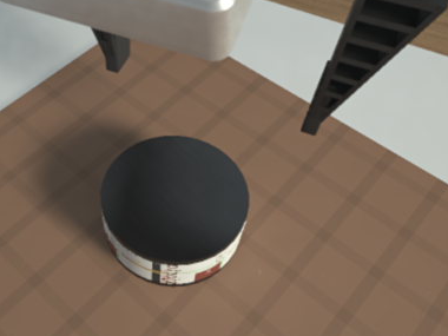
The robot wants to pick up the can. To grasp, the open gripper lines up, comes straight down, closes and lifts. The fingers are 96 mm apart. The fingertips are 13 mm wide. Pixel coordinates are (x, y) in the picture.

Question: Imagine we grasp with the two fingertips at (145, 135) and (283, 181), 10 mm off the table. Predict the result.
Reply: A finger catches its edge, and pushes it aside.
